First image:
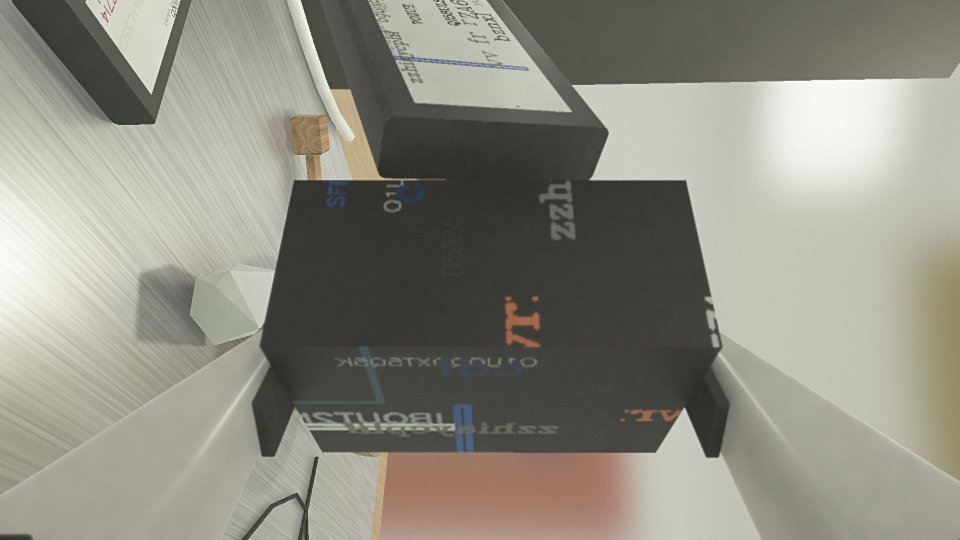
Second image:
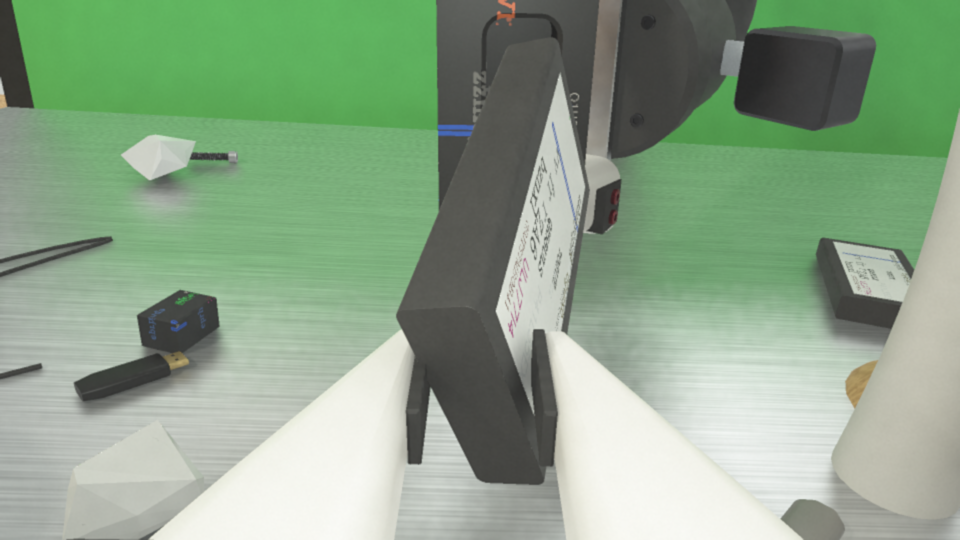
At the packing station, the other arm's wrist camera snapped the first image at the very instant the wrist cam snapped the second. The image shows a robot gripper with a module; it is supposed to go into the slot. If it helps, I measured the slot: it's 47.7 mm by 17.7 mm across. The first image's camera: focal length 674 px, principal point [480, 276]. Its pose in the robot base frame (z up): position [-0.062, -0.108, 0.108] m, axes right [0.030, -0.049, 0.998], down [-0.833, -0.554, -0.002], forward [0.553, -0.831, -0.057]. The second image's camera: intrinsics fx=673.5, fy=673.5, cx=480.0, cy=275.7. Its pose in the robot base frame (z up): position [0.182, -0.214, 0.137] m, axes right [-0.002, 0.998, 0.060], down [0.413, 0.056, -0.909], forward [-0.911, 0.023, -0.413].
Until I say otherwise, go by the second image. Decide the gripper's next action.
Swing the module's back end 12° to the right and 17° toward the top of the picture, pivoting on its tip. Twist it 15° clockwise, as seen from its back end. Move the module 7 mm to the left. Then slide it straight in.

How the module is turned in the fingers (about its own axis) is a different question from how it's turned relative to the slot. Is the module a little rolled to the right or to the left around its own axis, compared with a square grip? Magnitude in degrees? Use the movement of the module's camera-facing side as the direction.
Left, 17°
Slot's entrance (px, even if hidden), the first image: [488, 251]
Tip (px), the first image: [497, 152]
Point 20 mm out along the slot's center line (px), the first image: [488, 164]
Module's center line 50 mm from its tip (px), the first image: [429, 33]
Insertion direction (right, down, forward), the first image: [0.00, 0.83, -0.55]
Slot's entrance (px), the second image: [519, 116]
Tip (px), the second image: [550, 125]
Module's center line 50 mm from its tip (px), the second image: [514, 264]
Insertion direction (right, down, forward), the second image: [0.00, -0.44, 0.90]
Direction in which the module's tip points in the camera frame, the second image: [0.21, -0.67, 0.71]
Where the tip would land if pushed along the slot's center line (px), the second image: [544, 110]
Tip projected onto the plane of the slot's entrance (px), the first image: [498, 228]

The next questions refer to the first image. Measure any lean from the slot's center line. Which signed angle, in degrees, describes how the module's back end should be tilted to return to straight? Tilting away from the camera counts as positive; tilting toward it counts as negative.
-12°
